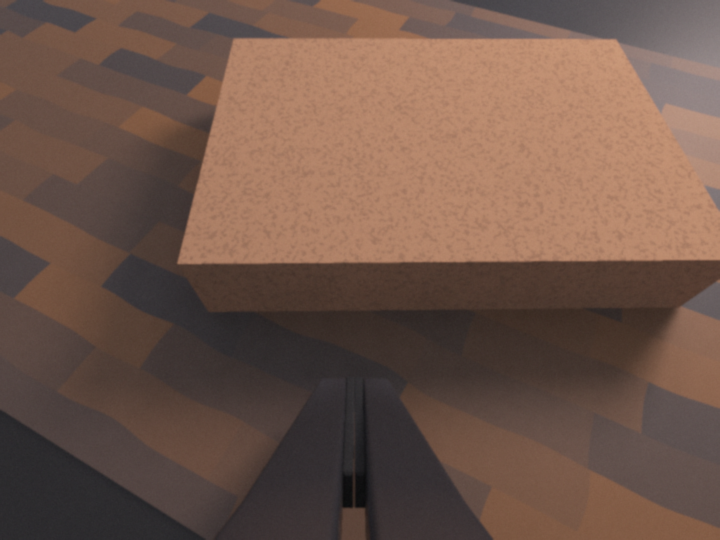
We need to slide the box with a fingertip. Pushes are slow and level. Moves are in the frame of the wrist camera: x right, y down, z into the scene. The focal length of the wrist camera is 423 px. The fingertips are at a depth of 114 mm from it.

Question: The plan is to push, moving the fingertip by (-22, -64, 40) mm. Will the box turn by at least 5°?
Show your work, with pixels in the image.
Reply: The push goes from (354, 389) to (296, 181).
In the image, it goes mostly up.
The center of mass is at (435, 160). Projected to the push's height, it's at (433, 169).
The push's line passes left of the center of mass.
Pushing up, left of the center of mass, turns it clockwise.
Answer: Yes
